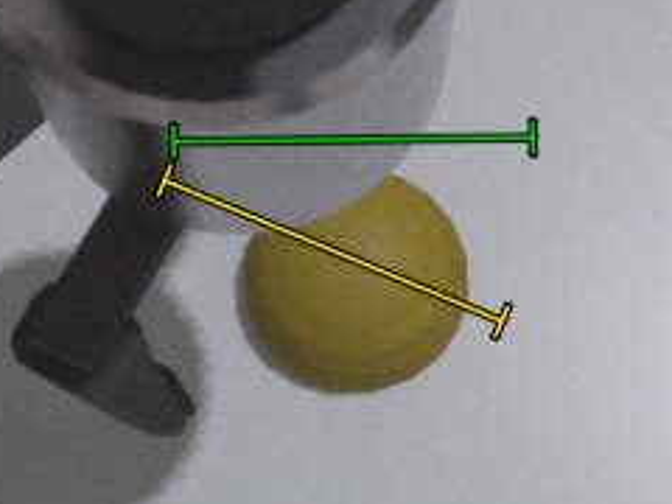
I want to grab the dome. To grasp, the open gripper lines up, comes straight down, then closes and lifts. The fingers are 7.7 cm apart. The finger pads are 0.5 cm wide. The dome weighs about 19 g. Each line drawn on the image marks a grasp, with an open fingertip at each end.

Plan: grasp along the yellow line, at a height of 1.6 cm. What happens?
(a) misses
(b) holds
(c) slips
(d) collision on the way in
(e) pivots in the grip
c
